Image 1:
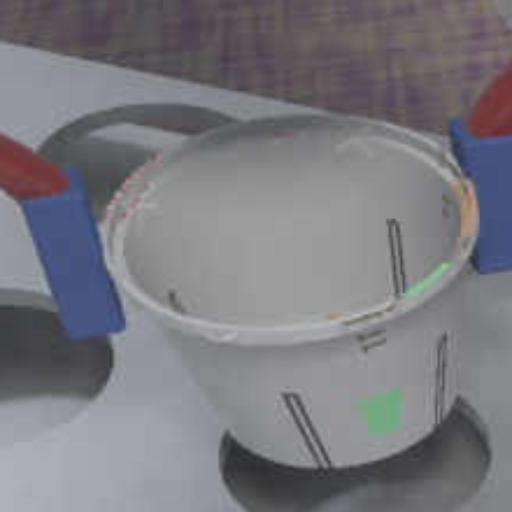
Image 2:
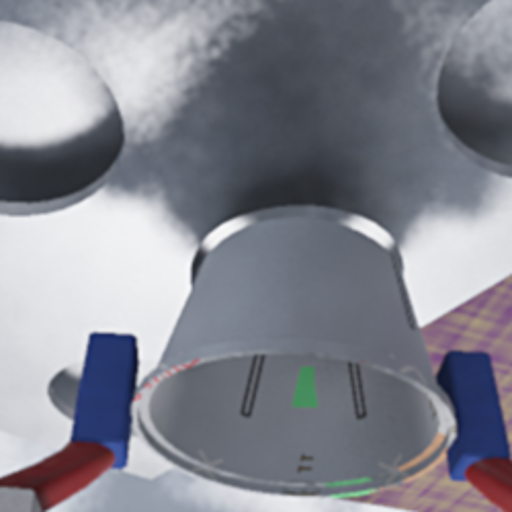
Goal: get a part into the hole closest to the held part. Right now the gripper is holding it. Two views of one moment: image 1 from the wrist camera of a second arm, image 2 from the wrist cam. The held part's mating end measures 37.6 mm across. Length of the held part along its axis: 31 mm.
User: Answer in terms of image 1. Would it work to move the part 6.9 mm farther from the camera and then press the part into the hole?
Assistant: No. That move goes the wrong way. Tilt the part's tail end 5° right, pivoting on its leading end. Move the part 6.9 mm closer to the camera. Then push it straight in.
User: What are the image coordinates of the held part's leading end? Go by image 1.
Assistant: [339, 386]
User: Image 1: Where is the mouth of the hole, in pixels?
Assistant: [357, 450]
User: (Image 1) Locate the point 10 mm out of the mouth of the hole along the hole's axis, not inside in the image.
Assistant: [348, 399]
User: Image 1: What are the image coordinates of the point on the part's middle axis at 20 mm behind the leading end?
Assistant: [309, 278]
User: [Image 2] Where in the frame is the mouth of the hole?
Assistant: [297, 280]
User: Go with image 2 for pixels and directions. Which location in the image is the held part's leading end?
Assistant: [301, 287]
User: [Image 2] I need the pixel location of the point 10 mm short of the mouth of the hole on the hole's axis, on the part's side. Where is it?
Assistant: [298, 322]
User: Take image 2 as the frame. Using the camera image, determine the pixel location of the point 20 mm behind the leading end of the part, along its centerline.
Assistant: [296, 382]
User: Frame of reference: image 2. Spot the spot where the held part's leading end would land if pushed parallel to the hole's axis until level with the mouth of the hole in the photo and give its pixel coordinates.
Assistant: [300, 257]
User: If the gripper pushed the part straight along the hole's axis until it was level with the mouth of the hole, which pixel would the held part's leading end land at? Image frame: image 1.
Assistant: [345, 422]
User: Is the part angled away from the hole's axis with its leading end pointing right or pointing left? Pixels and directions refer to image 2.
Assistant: right
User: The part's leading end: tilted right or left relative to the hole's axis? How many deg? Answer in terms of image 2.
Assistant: 5° right
